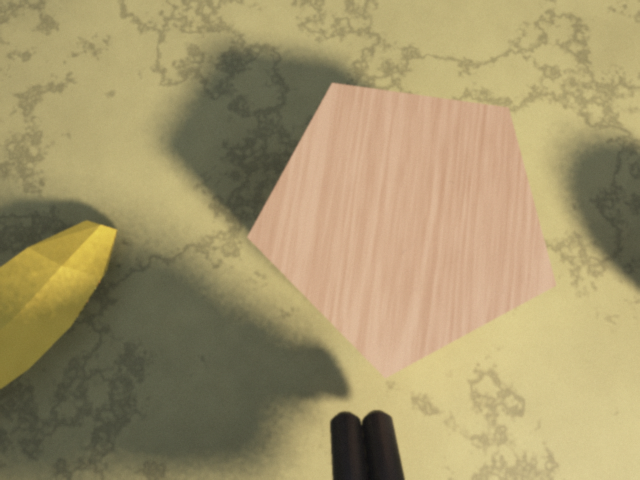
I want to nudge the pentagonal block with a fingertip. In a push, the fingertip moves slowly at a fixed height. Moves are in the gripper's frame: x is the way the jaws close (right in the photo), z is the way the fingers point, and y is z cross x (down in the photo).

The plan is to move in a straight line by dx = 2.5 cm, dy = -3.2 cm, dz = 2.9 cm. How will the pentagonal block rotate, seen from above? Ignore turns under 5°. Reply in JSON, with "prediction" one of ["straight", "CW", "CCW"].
{"prediction": "CCW"}
